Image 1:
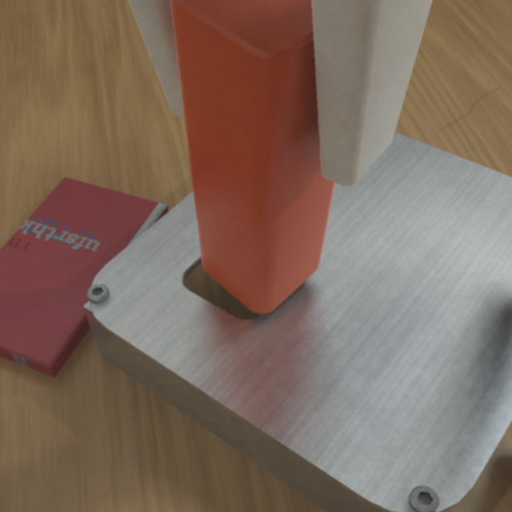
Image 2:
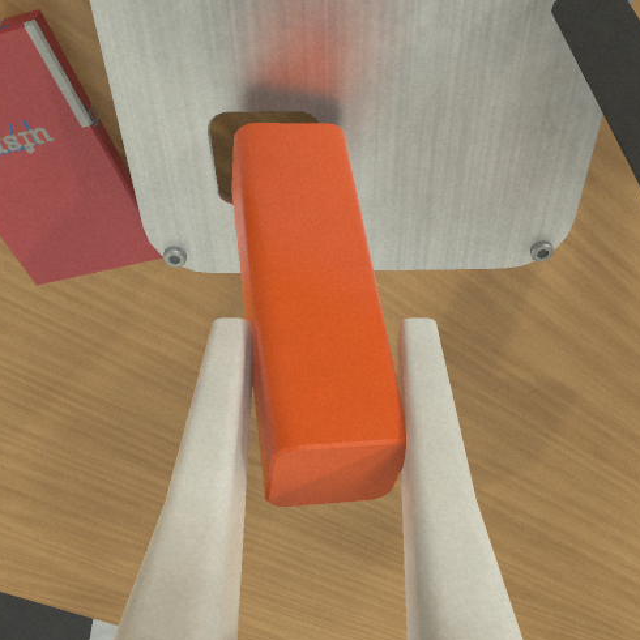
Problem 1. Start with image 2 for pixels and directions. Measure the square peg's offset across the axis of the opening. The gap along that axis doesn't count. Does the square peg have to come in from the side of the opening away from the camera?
No

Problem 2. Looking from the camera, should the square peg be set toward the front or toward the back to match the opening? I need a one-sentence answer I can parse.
It should be set toward the back.

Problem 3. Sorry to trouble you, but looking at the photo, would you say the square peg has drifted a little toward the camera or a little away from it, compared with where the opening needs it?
toward

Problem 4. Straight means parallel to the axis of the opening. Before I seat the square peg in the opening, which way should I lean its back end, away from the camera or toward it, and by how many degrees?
Toward the camera, by 8 degrees.

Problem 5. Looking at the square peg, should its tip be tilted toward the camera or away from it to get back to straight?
away

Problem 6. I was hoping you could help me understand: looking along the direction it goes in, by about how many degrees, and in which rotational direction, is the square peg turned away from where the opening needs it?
7° clockwise

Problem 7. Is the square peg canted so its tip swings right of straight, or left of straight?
Left

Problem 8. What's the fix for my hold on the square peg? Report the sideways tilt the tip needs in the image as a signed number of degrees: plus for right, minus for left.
8°

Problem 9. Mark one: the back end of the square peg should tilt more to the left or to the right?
left

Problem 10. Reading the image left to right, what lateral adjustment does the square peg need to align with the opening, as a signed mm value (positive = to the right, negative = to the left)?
-3.7 mm

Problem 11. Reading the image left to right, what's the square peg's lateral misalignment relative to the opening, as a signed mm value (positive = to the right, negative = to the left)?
+3.7 mm

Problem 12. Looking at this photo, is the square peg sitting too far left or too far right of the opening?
It's sitting too far right.

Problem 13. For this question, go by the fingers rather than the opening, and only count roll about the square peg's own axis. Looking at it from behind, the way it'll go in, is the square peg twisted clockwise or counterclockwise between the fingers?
clockwise

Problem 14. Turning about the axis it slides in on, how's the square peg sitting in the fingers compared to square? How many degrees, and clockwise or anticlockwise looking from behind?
8 degrees clockwise
